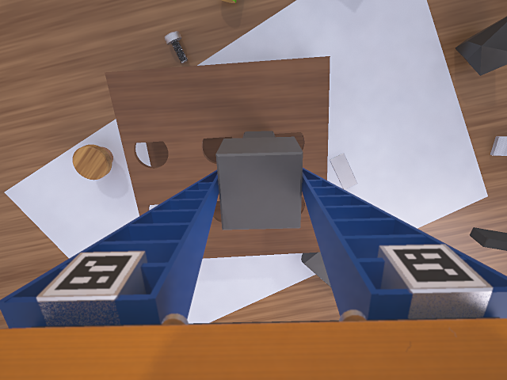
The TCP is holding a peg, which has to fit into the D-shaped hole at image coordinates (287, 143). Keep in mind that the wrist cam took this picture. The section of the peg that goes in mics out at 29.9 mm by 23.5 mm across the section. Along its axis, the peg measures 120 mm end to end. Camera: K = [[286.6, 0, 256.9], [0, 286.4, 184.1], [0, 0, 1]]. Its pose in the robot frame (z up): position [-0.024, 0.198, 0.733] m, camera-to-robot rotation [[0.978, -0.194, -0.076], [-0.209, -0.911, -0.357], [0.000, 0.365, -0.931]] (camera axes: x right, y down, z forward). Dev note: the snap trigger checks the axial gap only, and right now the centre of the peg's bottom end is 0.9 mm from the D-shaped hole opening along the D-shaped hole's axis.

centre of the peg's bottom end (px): [259, 140]
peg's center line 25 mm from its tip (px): [259, 147]
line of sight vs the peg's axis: 13 degrees
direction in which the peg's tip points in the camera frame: [0.00, -0.36, 0.93]
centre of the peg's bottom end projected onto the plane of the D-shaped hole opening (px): [259, 140]
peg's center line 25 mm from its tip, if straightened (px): [259, 147]
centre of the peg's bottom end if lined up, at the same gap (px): [287, 143]
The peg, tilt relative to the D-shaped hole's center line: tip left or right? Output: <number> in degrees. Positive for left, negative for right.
0
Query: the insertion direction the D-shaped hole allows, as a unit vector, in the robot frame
[0.00, 0.00, -1.00]
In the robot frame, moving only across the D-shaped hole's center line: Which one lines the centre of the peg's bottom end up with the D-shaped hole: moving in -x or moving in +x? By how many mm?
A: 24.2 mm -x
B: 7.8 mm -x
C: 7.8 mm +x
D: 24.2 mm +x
D
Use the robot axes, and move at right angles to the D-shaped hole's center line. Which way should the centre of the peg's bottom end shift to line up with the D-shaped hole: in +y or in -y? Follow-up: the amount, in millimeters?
7.7 mm -y
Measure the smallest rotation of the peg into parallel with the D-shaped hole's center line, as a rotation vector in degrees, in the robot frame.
[0, 0, 0]
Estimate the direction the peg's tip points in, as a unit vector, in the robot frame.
[0.00, 0.00, -1.00]
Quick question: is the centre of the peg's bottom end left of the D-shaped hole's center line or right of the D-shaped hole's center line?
left
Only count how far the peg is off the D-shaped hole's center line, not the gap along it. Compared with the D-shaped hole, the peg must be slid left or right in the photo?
Right
